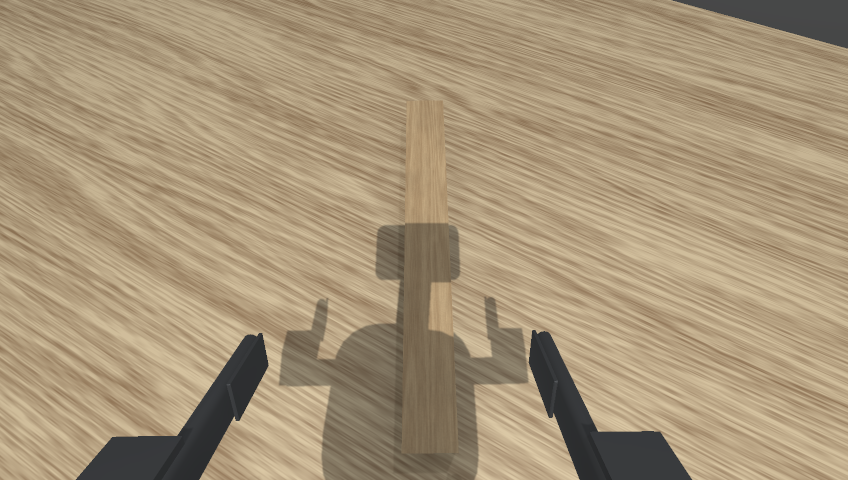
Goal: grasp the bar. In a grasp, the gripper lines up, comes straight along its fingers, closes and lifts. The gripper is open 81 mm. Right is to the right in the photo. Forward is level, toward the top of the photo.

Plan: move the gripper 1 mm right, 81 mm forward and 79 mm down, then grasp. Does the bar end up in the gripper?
Yes.

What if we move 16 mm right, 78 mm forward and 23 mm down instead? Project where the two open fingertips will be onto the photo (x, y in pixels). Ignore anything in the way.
(352, 184) and (533, 182)
